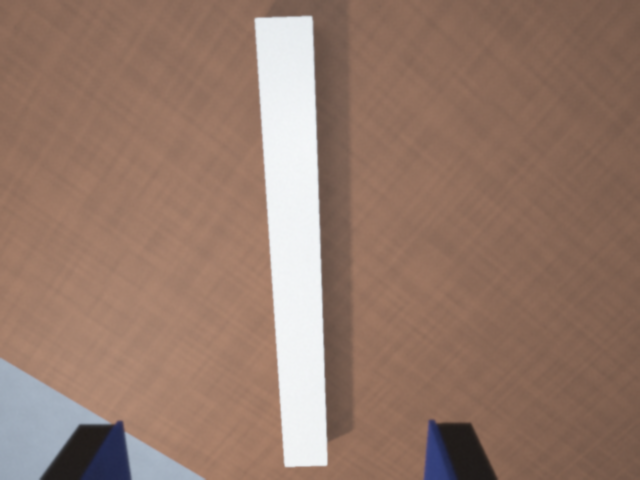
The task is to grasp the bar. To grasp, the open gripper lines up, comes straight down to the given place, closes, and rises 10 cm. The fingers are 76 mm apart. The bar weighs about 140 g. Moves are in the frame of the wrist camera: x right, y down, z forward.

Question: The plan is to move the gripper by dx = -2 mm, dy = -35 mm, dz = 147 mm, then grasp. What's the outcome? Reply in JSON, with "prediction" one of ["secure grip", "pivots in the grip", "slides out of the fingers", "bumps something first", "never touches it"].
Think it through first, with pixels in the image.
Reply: Open fingertips: (231, 272) and (364, 272)
Their height above the table: 17 mm
Way in: clear.
The fingers overlap it by 3 mm from their tips.
Width at the pads: 27 mm
Once gripped, the pads press on it head-on.
Weight: about 140 g
Center of mass: (297, 268), 0 mm horizontally from the middle of where it's gripped
The pads can hold that.
Answer: {"prediction": "secure grip"}

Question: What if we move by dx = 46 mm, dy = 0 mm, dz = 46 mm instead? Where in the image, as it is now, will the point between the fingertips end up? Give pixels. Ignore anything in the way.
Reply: (419, 392)

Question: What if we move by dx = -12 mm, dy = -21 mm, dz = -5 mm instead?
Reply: (227, 375)

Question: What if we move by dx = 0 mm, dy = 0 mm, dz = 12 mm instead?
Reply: (281, 433)

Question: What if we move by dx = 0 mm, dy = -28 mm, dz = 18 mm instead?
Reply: (282, 330)

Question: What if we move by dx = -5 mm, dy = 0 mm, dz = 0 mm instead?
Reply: (258, 451)

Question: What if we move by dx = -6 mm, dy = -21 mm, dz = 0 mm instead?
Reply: (254, 368)

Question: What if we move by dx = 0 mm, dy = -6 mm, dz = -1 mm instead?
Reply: (276, 432)
